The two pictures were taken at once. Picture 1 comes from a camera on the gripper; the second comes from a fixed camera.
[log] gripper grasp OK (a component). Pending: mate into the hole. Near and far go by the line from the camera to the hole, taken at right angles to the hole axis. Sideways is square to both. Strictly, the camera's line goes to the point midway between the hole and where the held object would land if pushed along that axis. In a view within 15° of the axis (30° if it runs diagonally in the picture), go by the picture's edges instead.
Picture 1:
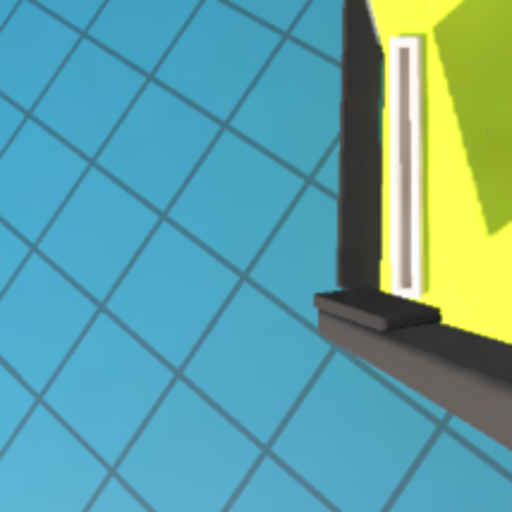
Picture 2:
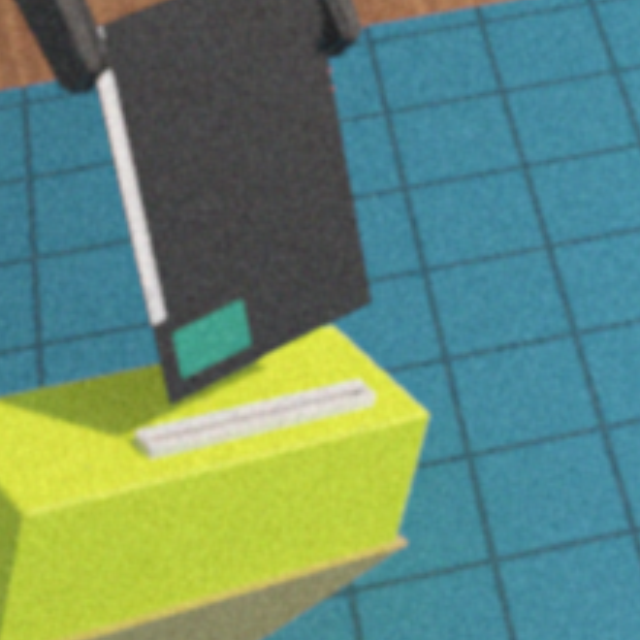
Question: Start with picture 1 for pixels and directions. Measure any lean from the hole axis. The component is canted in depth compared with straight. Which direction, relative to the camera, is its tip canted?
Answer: Away from the camera

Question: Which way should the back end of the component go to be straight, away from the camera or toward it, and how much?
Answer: Away from the camera, 20 degrees.

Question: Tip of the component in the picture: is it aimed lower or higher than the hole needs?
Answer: lower

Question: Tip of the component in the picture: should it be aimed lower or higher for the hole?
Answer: higher

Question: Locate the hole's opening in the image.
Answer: (404, 167)

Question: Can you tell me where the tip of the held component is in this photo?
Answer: (381, 176)

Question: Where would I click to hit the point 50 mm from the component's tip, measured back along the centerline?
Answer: (362, 139)

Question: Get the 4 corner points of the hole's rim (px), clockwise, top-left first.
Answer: (398, 46), (409, 46), (411, 289), (400, 287)

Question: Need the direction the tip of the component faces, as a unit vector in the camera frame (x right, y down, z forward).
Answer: [0.31, 0.24, 0.92]

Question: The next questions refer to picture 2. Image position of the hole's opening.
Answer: (259, 412)

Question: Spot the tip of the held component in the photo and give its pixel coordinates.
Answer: (273, 352)

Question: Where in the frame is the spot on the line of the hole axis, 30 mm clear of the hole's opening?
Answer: (287, 297)

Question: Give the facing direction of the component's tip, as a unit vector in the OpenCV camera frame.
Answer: [0.11, 0.91, 0.40]

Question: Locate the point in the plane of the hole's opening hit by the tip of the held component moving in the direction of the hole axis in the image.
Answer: (259, 412)

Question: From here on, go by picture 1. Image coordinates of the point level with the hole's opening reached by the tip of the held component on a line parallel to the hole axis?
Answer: (404, 167)
